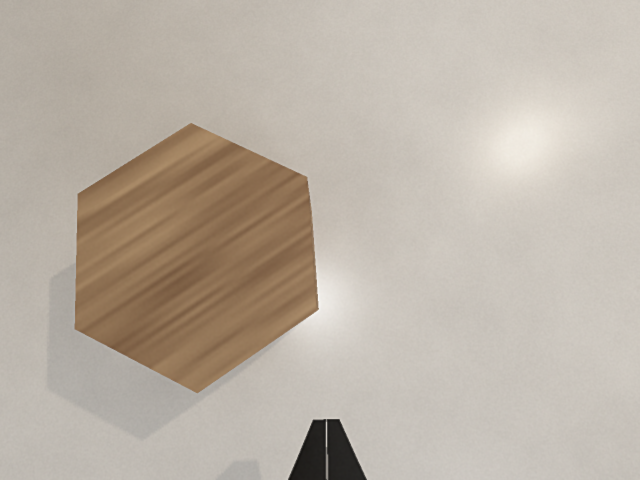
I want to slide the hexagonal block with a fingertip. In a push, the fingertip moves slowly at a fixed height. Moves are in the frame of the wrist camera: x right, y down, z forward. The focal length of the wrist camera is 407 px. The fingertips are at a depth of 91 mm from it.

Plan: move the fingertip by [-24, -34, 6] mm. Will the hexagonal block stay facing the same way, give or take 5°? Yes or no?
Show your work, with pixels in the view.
The push goes from [326, 446] to [227, 293].
In the view, it goes mostly up.
The center of mass is at [214, 259]. Projected to the push's height, it's at [200, 253].
The push's line passes through the center of mass.
Pushing up, through the center of mass, slides it with almost no turn.
Answer: Yes
